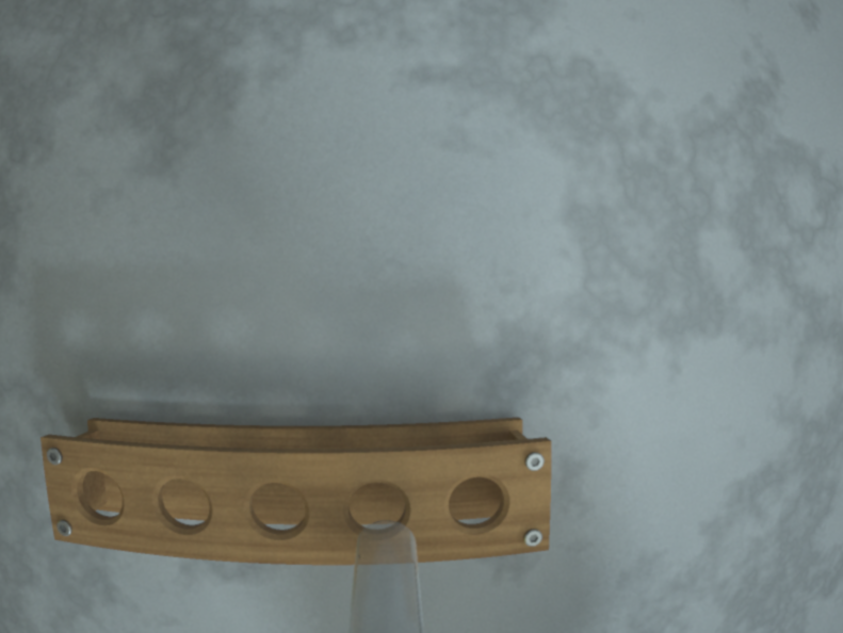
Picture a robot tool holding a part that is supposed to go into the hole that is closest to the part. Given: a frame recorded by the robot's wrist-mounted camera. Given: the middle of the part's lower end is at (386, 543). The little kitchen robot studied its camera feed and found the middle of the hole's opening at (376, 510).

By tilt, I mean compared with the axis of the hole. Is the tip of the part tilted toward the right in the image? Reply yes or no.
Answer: yes
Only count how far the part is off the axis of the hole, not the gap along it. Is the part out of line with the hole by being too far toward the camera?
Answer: No
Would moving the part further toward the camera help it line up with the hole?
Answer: Yes
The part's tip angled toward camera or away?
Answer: toward
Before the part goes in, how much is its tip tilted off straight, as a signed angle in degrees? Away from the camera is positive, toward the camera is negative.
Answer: -6°
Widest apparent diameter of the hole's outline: 58 px
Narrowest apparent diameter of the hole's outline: 52 px
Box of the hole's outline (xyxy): [347, 484, 405, 536]
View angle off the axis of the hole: 21°
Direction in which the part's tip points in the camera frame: [-0.02, 0.01, 1.00]
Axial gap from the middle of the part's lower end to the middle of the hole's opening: 11 mm
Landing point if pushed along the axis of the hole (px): (385, 528)
